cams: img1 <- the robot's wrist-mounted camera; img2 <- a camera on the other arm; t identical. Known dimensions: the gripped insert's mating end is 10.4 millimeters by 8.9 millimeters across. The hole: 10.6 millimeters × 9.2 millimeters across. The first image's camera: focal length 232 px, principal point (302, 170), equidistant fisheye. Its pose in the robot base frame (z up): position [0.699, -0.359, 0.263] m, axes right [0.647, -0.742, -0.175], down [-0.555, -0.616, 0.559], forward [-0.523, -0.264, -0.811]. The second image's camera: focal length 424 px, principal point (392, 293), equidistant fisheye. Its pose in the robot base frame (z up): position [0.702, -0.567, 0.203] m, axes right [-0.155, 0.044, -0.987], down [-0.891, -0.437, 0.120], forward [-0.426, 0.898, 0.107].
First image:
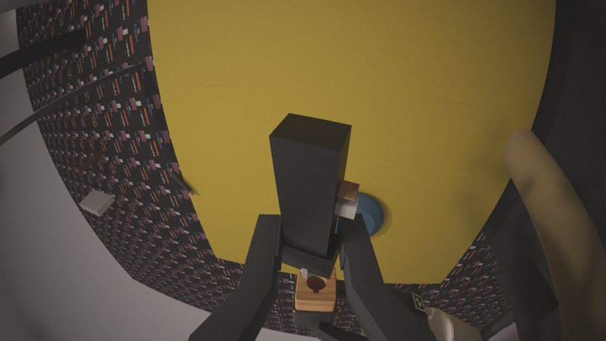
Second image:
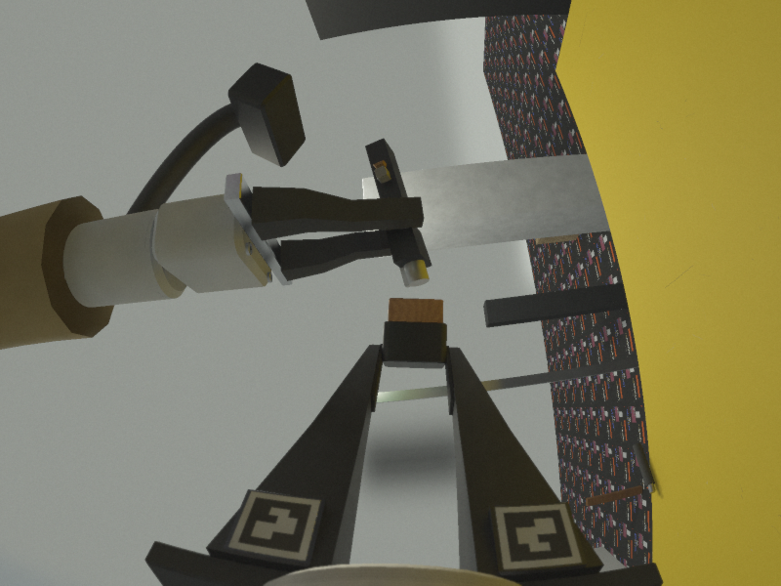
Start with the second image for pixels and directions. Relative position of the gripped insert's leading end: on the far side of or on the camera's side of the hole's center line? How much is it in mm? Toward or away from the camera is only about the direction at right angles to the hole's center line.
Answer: far side, 3.2 mm

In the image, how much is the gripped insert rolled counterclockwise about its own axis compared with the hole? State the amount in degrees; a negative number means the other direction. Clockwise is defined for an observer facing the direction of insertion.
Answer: -17

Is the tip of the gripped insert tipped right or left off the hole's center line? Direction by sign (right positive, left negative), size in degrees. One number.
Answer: 17

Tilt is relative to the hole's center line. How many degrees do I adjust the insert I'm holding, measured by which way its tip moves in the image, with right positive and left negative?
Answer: -17°
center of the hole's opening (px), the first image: (316, 282)
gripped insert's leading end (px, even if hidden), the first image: (310, 266)
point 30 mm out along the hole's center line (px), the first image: (319, 234)
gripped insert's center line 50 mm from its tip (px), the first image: (311, 189)
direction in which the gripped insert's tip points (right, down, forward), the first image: [0.02, 0.72, 0.69]
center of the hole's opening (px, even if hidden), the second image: (416, 304)
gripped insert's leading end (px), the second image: (419, 282)
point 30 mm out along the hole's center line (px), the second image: (418, 233)
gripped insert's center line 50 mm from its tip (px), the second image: (388, 179)
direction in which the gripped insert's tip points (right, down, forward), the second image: [0.25, 0.93, -0.27]
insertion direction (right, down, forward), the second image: [-0.05, 0.96, -0.28]
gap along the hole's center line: 9.8 mm
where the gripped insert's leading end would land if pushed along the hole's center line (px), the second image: (418, 306)
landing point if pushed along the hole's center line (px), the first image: (309, 280)
